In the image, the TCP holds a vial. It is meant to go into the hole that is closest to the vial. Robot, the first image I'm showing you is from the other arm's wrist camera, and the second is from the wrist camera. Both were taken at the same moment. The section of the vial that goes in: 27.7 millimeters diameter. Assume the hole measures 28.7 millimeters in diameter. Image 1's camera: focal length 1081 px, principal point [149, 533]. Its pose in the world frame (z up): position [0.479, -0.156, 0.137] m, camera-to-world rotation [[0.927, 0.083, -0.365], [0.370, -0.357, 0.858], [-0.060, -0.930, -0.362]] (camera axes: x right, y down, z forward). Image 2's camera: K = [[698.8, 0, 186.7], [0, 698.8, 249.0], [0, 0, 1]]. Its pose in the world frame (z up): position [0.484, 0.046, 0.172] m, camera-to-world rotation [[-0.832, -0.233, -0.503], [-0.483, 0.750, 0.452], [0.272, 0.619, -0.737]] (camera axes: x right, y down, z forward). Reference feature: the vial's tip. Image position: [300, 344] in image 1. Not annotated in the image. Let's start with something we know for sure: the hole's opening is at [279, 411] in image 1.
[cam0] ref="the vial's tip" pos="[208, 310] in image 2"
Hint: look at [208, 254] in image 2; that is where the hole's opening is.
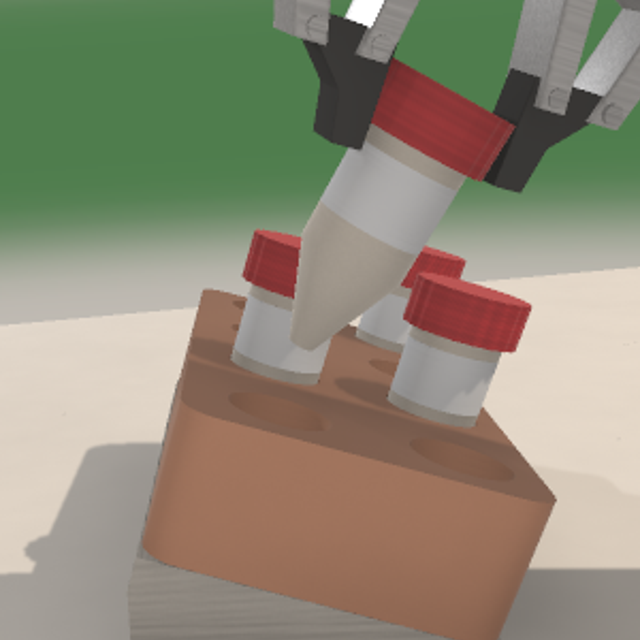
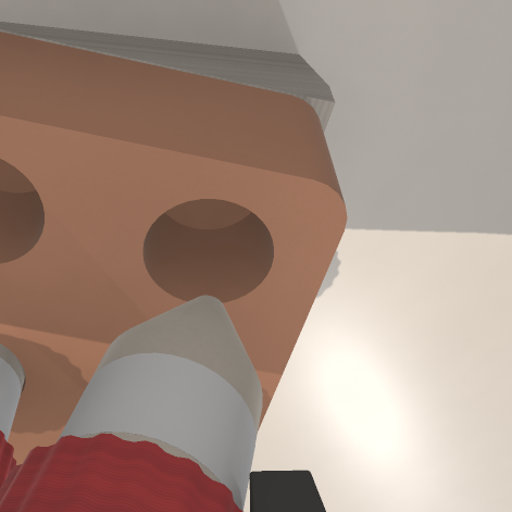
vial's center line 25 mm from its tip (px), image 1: [351, 257]
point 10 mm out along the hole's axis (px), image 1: [290, 375]
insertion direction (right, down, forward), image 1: [-0.24, 0.90, 0.37]
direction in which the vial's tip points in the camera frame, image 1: [-0.44, 0.78, 0.45]
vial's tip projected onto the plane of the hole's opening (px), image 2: [207, 254]
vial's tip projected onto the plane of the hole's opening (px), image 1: [280, 411]
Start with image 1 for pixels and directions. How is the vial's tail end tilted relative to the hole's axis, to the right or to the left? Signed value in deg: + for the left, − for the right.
-13.3
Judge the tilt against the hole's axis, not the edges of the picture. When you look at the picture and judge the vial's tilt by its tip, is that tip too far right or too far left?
The tip is too far left.
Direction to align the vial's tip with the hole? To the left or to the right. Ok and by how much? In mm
0.2 mm left
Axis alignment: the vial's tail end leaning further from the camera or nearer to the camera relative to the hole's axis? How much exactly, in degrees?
4.1 degrees nearer
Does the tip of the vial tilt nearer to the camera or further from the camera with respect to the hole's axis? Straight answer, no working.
further
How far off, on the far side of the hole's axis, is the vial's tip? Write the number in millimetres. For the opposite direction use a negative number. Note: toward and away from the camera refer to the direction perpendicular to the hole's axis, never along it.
-0.1
